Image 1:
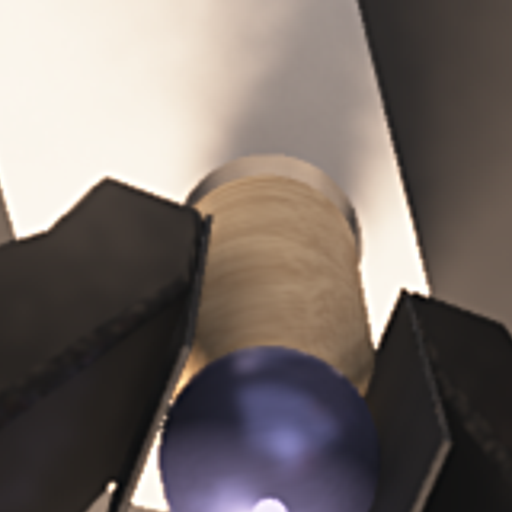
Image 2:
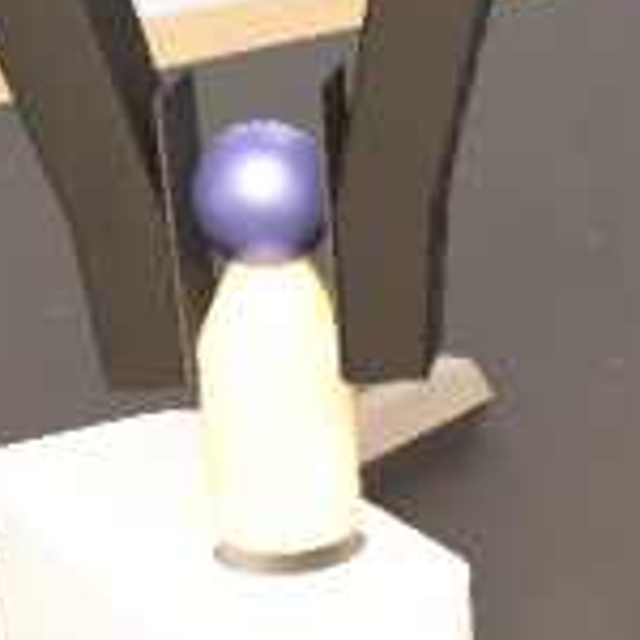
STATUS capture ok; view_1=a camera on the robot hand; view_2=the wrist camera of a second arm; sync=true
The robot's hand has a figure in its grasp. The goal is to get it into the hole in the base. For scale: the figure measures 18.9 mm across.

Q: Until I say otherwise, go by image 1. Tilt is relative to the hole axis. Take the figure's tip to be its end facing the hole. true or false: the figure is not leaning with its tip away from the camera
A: true
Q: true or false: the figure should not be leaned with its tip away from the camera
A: false
